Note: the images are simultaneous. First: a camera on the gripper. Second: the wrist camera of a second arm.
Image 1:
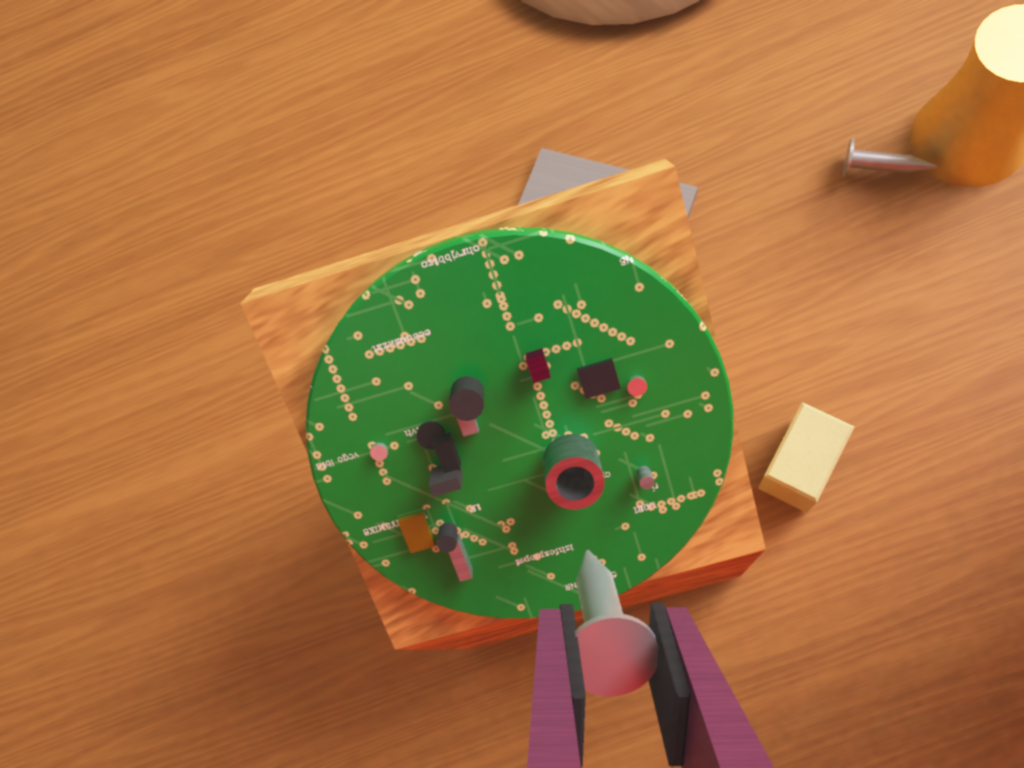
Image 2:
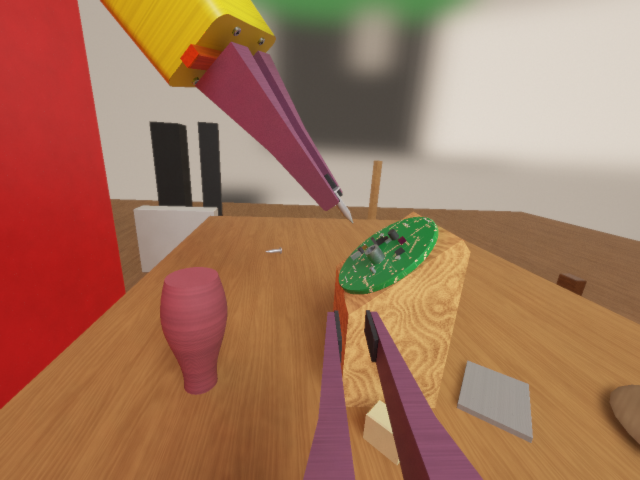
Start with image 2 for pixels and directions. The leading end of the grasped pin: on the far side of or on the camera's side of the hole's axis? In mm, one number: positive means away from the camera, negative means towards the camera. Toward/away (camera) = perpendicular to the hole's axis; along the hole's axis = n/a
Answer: -0.1
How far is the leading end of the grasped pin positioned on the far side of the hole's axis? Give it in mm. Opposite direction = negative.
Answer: -0.1
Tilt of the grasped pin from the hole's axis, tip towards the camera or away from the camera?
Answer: away
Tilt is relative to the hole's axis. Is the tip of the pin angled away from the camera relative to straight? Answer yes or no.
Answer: yes
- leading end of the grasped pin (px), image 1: (587, 552)
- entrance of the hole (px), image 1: (575, 483)
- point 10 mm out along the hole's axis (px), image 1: (579, 509)
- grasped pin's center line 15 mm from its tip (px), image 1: (599, 603)
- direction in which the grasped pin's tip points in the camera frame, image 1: [-0.04, -0.33, 0.94]
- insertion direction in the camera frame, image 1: [-0.02, -0.37, 0.93]
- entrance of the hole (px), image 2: (371, 249)
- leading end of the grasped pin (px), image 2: (352, 223)
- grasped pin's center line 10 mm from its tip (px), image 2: (345, 212)
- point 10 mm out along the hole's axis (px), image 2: (363, 239)
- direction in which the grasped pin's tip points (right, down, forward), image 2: [0.57, 0.77, 0.29]
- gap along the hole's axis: 25.2 mm
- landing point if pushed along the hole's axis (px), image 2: (371, 248)
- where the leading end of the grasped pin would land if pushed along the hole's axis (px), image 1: (574, 480)
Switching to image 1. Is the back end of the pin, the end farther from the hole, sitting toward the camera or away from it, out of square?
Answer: Toward the camera
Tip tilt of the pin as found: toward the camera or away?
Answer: As found, the tip is tilted 2.2° away from the camera.
